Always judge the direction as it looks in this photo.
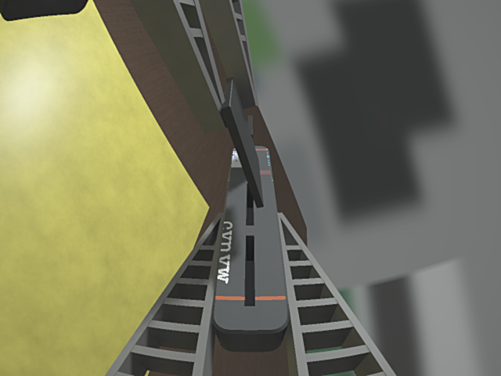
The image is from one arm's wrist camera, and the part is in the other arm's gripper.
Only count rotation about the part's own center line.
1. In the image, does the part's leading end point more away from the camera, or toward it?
Away

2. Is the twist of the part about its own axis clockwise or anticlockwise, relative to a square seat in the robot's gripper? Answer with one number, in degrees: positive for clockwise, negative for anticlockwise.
-17
